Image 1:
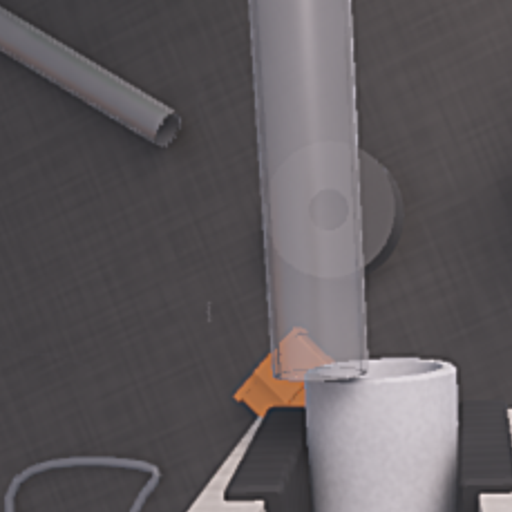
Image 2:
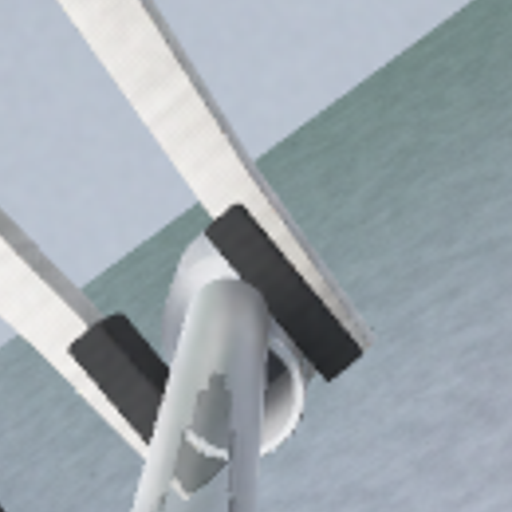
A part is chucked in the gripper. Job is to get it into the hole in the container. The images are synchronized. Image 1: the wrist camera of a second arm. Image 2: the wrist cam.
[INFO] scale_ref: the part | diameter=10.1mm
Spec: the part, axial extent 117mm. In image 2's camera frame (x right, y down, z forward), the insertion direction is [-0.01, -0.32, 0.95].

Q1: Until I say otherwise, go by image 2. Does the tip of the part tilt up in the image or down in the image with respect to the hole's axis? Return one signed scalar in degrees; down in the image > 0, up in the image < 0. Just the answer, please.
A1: 0
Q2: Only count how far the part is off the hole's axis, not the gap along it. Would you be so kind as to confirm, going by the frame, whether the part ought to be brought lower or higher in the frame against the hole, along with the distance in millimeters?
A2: Lower, 9.8 mm
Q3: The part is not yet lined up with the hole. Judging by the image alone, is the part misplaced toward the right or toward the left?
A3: Toward the left
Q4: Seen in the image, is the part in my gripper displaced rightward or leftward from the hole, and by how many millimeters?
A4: Leftward, 0.9 mm
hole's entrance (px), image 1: (380, 368)
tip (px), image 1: (320, 374)
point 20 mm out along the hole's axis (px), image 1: (372, 190)
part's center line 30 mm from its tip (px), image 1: (304, 80)
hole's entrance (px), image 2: (236, 395)
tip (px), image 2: (228, 318)
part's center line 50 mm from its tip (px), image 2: (208, 433)
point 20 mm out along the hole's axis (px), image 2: (230, 441)
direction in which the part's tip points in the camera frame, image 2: [-0.01, -0.32, 0.95]
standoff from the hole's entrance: 0.6 mm
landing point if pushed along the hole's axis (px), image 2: (228, 317)
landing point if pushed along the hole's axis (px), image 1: (321, 380)
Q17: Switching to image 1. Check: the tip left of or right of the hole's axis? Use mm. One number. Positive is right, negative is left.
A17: -6.6
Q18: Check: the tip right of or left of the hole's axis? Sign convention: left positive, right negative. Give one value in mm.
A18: 6.6
